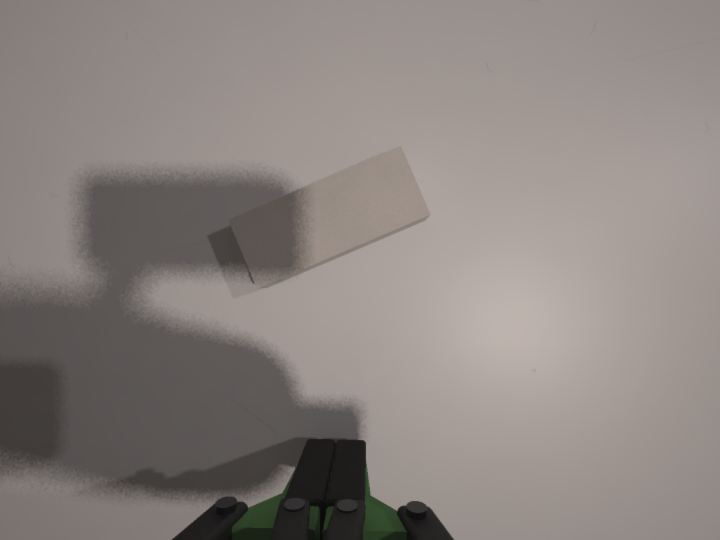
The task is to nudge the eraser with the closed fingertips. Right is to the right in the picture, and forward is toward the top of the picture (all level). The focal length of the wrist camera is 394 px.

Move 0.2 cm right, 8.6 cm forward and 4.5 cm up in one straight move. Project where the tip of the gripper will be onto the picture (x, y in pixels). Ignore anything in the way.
(328, 145)

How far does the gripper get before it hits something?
All the way
